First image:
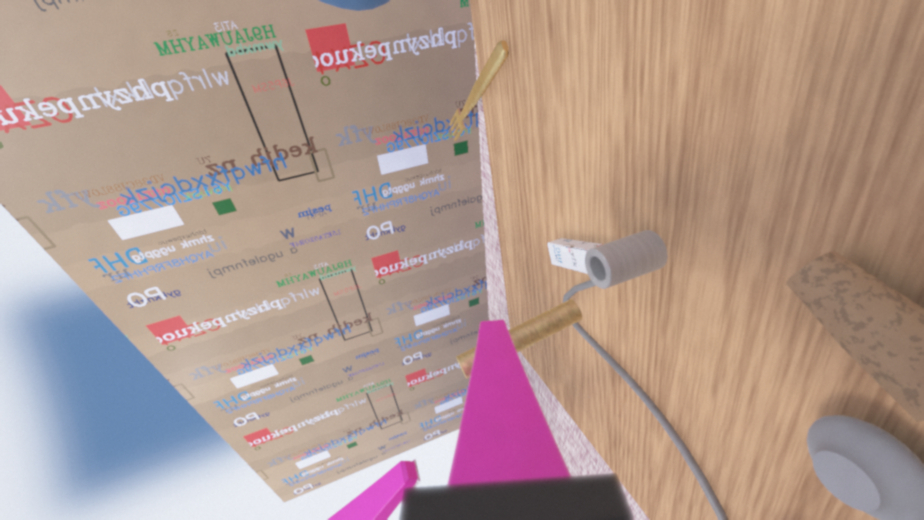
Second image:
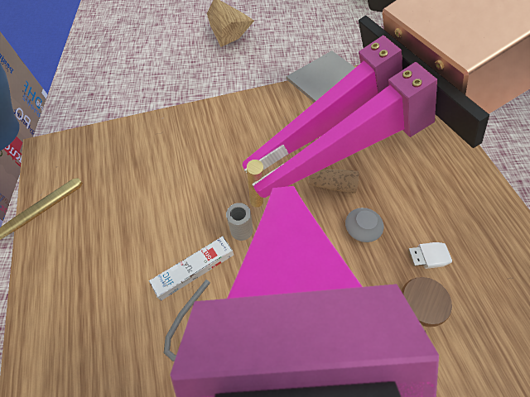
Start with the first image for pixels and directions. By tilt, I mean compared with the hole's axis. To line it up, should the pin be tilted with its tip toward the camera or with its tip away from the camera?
Tilt it 6° with its tip away from the camera.

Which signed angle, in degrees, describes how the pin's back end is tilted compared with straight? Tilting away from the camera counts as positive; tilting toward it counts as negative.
+6°

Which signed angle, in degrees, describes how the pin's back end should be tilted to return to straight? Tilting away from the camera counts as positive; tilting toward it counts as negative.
-6°

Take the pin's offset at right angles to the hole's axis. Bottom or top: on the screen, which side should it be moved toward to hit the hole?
top

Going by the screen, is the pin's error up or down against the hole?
The error is down on the screen.

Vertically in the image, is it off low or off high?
Low

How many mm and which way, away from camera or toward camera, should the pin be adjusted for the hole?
7.7 mm away from the camera.

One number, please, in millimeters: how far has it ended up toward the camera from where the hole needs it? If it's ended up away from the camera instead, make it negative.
+7.7 mm

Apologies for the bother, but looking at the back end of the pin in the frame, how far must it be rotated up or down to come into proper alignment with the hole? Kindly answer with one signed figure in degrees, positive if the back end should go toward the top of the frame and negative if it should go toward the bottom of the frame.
+6°
